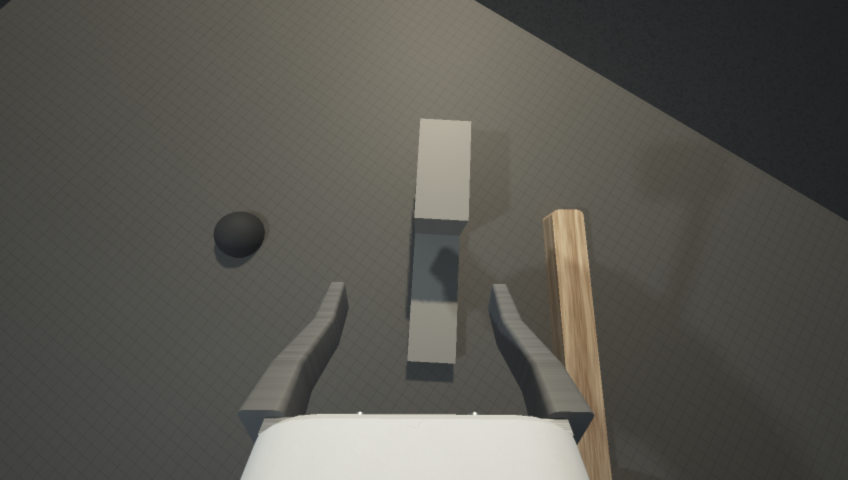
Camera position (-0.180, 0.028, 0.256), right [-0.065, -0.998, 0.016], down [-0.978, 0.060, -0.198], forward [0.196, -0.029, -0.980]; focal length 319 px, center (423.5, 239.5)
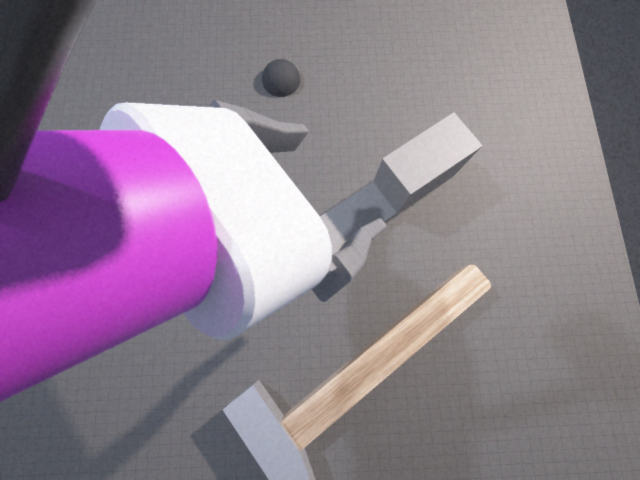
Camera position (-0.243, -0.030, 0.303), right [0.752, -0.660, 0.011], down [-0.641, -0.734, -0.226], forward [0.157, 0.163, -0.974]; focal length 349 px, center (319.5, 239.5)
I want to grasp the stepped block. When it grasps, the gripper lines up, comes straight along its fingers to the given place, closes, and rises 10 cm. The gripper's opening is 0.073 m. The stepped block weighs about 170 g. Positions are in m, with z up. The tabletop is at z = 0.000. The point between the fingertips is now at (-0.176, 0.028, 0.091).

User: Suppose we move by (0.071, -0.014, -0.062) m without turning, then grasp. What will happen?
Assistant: It's held firmly, and lifts cleanly.

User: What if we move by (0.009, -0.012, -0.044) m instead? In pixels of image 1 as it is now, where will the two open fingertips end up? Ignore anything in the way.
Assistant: (379, 282) and (491, 283)

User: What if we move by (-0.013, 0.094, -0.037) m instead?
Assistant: (204, 330) and (325, 331)

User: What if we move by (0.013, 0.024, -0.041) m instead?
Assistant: (322, 279) and (436, 280)

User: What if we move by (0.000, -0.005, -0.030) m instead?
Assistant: (366, 296) and (487, 298)

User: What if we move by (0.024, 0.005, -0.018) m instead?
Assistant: (344, 255) and (470, 256)

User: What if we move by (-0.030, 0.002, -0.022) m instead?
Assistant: (352, 352) and (483, 353)

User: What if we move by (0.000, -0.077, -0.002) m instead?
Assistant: (495, 286) and (634, 288)

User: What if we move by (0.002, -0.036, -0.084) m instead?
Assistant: (417, 293) and (511, 294)
